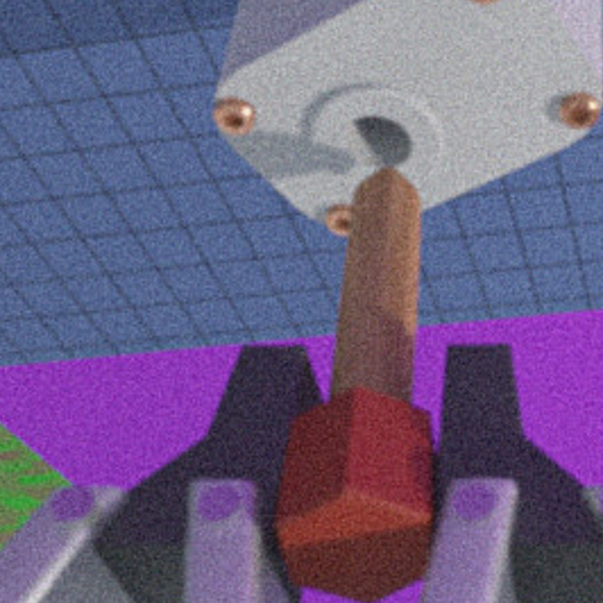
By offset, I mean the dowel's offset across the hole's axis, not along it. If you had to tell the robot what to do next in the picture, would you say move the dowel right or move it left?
I'd say move it left.
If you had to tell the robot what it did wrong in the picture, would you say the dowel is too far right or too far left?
I'd say it's too far right.
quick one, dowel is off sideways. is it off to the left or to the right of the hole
to the right
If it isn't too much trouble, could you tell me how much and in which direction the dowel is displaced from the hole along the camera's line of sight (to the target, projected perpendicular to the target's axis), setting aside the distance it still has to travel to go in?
2 mm away from the camera
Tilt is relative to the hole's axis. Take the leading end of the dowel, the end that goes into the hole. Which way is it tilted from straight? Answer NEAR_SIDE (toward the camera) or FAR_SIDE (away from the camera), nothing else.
FAR_SIDE
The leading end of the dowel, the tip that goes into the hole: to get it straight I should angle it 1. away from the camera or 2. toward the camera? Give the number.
2
